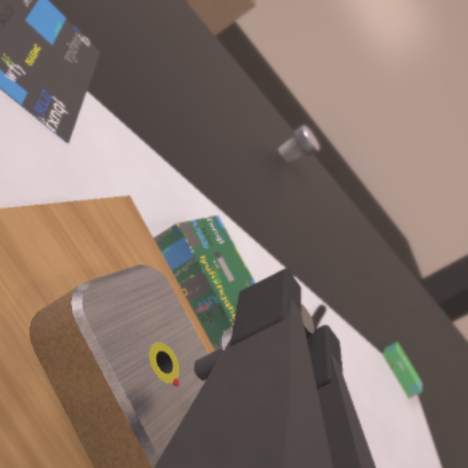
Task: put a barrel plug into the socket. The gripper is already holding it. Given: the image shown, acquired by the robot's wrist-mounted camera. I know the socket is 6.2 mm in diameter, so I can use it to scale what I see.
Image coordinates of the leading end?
(198, 371)
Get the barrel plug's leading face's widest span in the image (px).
16
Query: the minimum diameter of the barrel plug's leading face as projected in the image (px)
8
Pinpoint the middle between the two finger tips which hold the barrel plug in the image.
(290, 317)
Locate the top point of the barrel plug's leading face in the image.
(195, 364)
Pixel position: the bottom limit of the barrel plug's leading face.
(201, 378)
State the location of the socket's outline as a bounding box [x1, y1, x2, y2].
[155, 350, 172, 374]
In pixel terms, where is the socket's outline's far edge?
(171, 358)
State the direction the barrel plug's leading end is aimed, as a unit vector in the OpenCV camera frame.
[-0.87, 0.47, 0.18]
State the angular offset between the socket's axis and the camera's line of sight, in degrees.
55.0
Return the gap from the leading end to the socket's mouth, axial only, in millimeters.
8.5
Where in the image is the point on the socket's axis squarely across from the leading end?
(190, 347)
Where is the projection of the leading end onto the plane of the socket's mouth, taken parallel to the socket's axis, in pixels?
(171, 385)
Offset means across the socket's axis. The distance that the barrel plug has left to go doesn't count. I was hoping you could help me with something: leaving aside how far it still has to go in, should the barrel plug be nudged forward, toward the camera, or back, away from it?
back
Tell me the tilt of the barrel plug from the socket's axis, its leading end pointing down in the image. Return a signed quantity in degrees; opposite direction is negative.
-2.6
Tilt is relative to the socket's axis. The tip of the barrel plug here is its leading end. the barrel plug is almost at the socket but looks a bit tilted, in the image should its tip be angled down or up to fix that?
its tip should be angled down.
